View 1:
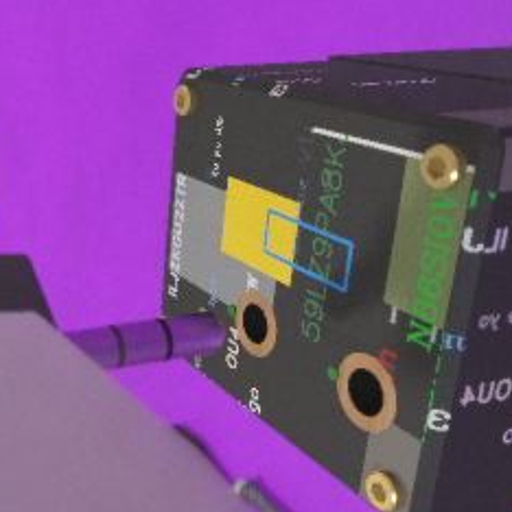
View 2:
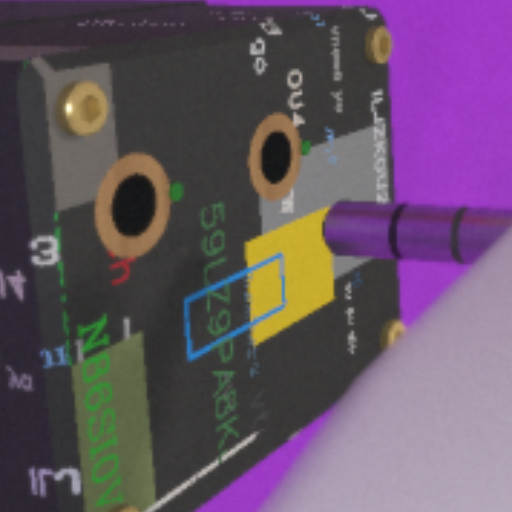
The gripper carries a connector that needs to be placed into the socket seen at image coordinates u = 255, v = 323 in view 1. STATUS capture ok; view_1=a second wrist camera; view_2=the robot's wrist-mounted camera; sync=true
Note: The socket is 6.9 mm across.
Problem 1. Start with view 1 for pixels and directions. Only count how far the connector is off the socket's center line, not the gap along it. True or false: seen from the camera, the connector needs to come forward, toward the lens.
False
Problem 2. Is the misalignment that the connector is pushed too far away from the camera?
No
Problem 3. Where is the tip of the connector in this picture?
(216, 331)
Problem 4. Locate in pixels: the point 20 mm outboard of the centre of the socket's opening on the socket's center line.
(146, 338)
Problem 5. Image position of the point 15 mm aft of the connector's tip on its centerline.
(124, 345)
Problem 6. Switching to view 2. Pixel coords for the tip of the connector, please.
(332, 227)
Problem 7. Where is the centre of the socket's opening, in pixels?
(276, 157)
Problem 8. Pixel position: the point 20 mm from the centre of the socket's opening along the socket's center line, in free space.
(416, 165)
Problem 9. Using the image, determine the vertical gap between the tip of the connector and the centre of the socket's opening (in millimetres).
14.9
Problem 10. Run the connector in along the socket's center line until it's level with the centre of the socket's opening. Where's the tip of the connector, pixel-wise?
(223, 218)
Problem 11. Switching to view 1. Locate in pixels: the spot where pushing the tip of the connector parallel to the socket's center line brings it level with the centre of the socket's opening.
(302, 319)
